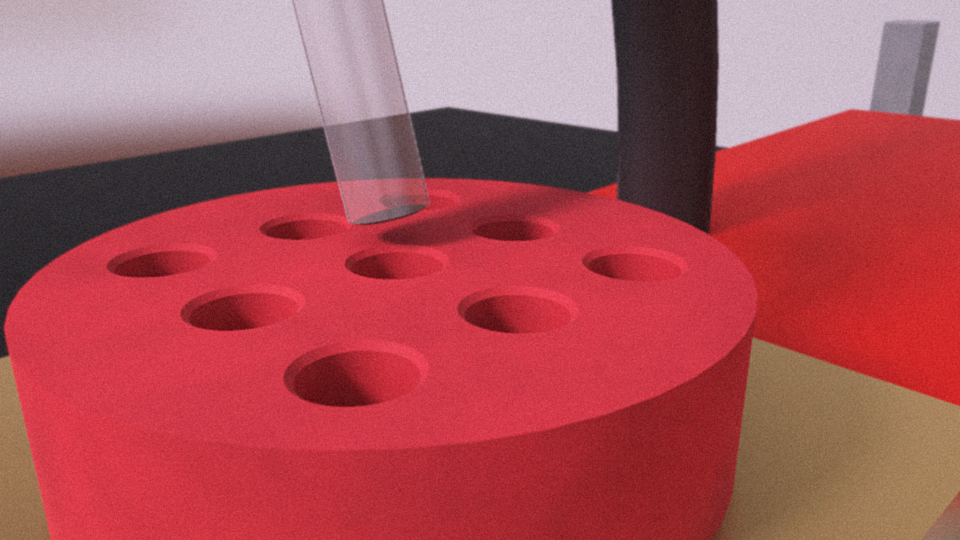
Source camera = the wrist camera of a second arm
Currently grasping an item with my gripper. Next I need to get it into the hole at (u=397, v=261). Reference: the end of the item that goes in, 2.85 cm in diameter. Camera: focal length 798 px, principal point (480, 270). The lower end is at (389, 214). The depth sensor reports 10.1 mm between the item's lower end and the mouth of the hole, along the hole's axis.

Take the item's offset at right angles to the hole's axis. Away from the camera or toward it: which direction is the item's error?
Away from the camera.
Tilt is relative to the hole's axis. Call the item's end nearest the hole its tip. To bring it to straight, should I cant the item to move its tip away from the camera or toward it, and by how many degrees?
Tip away from the camera, 6.4°
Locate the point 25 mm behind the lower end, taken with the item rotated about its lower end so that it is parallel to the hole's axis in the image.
(386, 141)
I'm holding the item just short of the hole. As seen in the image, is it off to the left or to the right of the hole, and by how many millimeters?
To the left, 2 mm
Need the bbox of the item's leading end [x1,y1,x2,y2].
[353, 204, 426, 225]
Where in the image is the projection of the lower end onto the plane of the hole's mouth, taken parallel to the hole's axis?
(390, 242)
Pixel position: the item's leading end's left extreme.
(352, 223)
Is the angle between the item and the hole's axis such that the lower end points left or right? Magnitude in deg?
right, 11.1°
